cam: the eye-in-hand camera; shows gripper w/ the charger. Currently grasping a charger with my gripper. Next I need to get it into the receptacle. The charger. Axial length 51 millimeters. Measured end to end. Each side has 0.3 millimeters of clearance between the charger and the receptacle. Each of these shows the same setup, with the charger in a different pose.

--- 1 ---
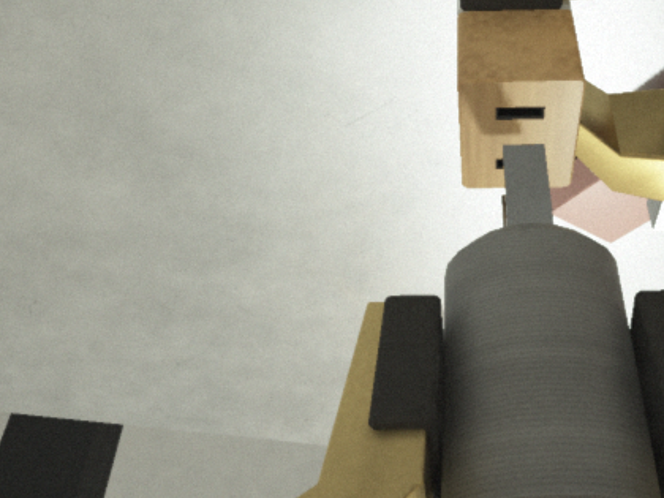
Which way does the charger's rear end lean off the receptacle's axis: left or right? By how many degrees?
0°
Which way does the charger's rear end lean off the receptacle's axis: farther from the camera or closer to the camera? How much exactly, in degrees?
0°
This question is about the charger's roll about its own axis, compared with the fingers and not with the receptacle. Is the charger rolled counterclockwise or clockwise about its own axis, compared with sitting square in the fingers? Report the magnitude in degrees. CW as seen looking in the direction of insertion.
0°
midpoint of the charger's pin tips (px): (521, 171)
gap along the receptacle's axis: 7 mm

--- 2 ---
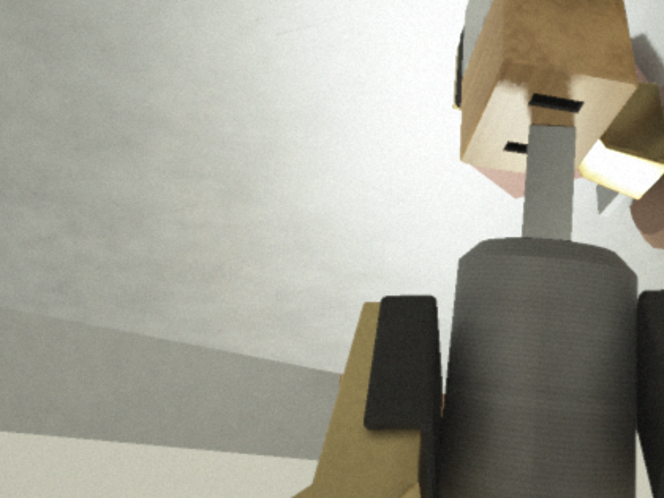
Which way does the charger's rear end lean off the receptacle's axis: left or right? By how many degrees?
6° left
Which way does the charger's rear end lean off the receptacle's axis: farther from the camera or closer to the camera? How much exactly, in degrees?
16° farther
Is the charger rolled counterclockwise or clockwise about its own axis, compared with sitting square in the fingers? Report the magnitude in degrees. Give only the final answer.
7° counterclockwise
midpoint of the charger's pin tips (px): (553, 140)
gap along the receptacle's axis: 4 mm

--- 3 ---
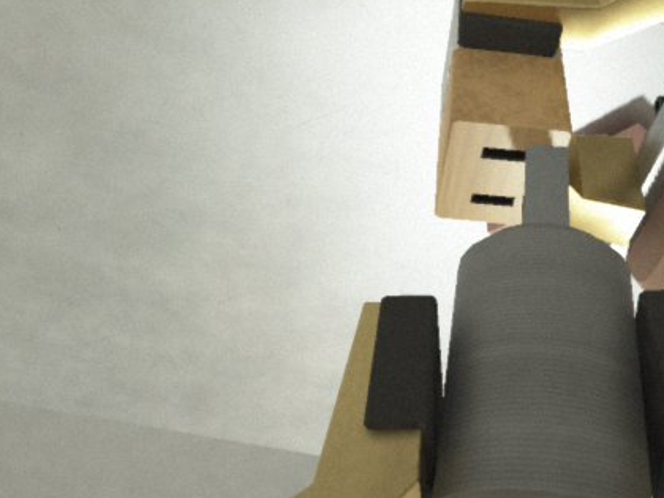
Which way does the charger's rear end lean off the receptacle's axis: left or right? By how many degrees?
4° left
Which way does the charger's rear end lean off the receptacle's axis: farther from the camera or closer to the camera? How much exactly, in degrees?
1° closer
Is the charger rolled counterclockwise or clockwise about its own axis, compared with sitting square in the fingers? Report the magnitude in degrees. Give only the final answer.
0°
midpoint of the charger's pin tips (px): (543, 173)
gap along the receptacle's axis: 4 mm

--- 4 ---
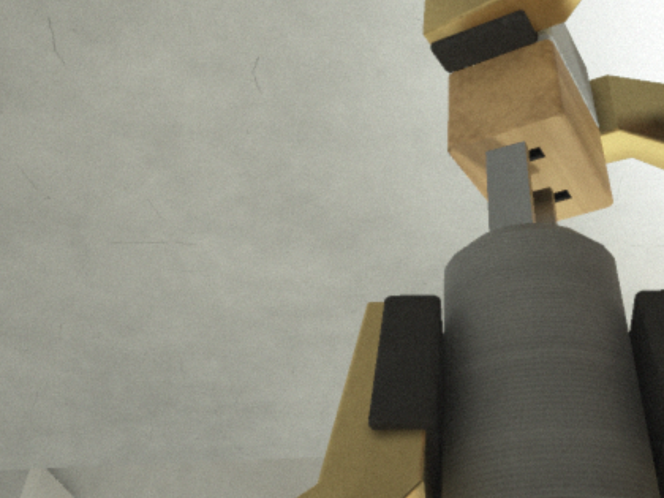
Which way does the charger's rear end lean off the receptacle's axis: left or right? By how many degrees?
0°
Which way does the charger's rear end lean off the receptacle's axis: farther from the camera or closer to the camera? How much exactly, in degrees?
0°
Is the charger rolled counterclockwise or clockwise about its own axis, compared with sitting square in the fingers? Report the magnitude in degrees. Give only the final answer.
22° counterclockwise
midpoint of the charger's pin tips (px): (520, 170)
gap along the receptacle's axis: 2 mm

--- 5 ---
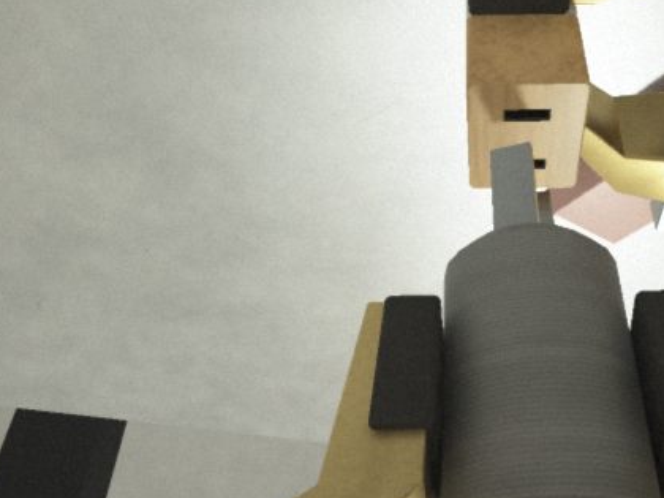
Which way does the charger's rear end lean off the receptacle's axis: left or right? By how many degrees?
0°
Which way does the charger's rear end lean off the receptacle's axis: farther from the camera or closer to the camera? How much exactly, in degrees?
0°
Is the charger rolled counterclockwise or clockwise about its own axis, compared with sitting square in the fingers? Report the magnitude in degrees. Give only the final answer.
17° counterclockwise
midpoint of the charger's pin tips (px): (521, 171)
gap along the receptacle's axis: 8 mm

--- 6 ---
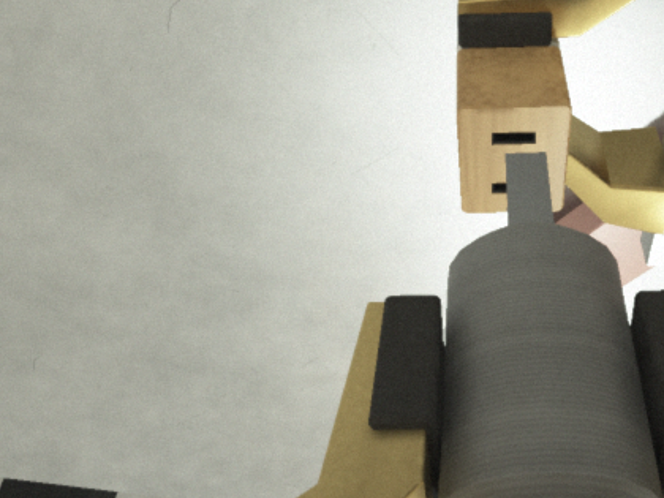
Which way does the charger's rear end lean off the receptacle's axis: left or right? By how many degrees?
1° left
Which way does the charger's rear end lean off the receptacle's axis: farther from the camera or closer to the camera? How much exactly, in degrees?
0°
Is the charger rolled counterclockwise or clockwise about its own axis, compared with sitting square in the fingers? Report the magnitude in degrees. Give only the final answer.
2° counterclockwise
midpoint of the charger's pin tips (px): (525, 182)
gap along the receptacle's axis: 11 mm

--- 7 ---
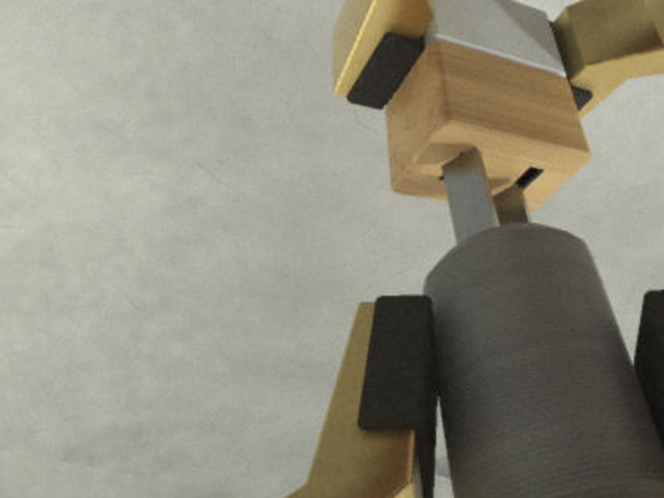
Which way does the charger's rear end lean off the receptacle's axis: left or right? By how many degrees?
3° right
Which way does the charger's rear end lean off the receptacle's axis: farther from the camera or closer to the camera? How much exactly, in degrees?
4° closer
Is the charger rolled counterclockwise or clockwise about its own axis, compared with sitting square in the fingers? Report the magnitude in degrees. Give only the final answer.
32° counterclockwise
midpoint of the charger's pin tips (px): (482, 174)
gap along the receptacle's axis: 1 mm
